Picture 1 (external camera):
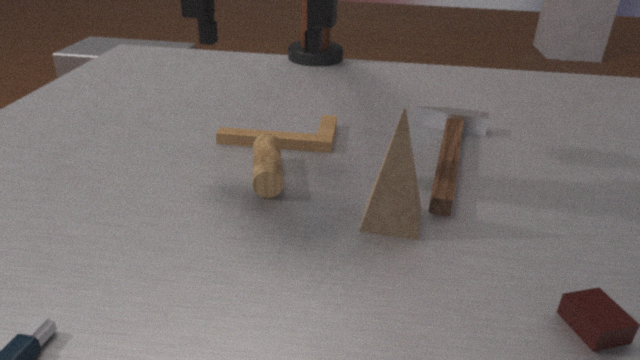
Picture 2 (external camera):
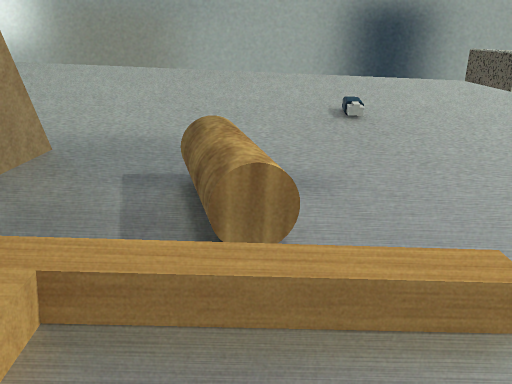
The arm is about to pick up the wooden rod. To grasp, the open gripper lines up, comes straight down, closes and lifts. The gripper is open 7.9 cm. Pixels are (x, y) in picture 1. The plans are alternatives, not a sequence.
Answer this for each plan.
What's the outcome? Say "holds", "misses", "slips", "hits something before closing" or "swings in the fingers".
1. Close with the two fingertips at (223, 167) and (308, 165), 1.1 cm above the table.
holds
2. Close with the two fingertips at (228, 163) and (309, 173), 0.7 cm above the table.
holds
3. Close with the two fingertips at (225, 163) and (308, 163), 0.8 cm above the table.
holds
